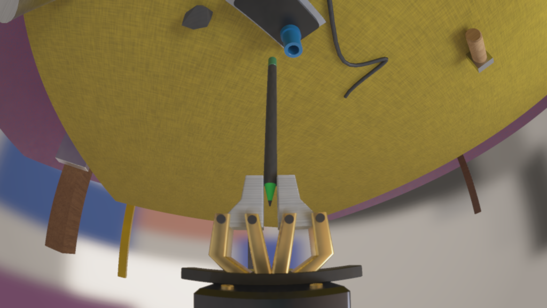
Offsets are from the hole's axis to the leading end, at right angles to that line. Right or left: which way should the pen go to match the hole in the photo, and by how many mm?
Right, 19.9 mm
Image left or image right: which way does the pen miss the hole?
Image left
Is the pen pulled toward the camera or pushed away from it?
pushed
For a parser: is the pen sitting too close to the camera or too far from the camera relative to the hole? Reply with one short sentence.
It is too far from the camera.
